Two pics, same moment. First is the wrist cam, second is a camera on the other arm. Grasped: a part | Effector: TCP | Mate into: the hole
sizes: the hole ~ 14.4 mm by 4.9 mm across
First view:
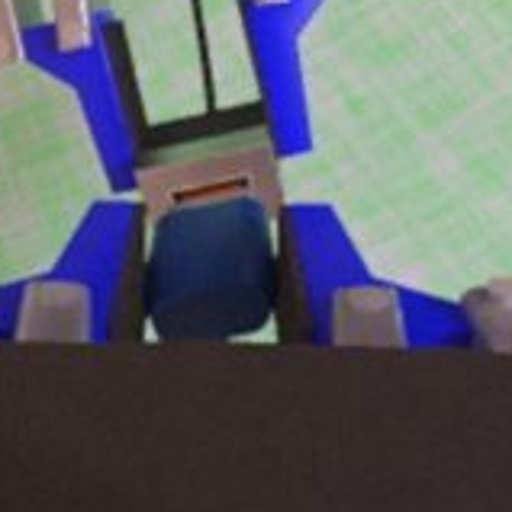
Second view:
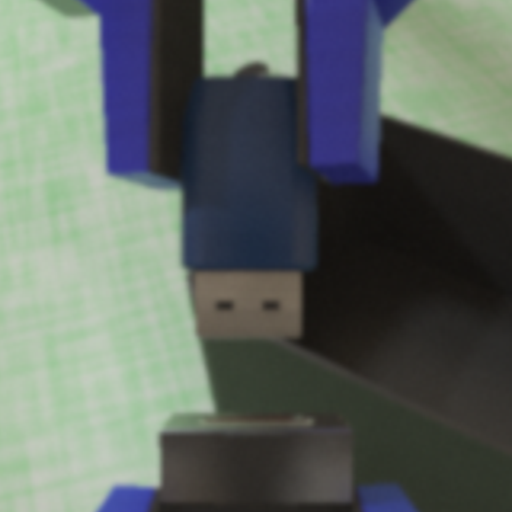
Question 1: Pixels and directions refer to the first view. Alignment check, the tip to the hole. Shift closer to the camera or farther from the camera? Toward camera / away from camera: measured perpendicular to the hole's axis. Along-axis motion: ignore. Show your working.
The first view: tip at [212, 206], hole at [212, 196]
The second view: tip at [248, 336], hole at [256, 420]
Let g be the gap along the axis, d the offset away from the first view's camera, and s the offset to the right in the first view
s ≈ 0.2 mm
In the first view it looks 1.8 mm out along the axis: 0.41 g + 0.91 d = 1.8
In the second view it looks 11.4 mm out along the axis: 0.99 g + 0.15 d + 0.04 s = 11.4
Solving: g = 12.0 mm, d = -3.4 mm
Answer: Farther
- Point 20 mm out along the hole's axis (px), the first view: [210, 245]
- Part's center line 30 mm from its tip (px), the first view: [210, 296]
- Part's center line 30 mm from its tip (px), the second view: [248, 118]
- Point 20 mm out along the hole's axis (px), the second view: [256, 278]
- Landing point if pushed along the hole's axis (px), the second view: [248, 424]
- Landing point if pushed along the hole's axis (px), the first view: [213, 179]
